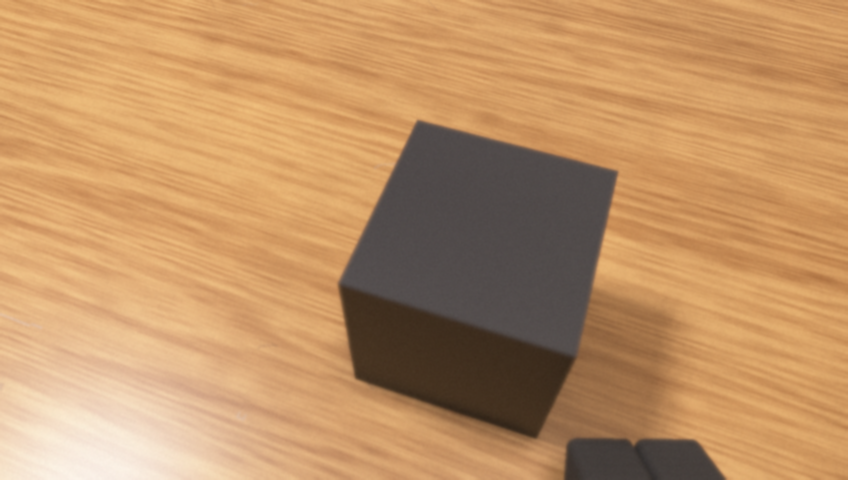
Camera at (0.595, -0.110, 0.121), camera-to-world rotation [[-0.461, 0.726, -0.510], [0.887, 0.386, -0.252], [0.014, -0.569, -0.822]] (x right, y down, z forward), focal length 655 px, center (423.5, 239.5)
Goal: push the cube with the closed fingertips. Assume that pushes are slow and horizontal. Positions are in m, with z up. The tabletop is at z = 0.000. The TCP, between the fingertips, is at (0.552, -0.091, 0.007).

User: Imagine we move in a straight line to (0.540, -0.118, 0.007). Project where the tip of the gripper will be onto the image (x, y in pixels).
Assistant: (507, 354)

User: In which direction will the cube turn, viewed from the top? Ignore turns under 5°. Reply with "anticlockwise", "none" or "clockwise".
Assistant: clockwise

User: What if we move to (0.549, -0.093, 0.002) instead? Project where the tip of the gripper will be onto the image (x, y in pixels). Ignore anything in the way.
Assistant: (614, 464)
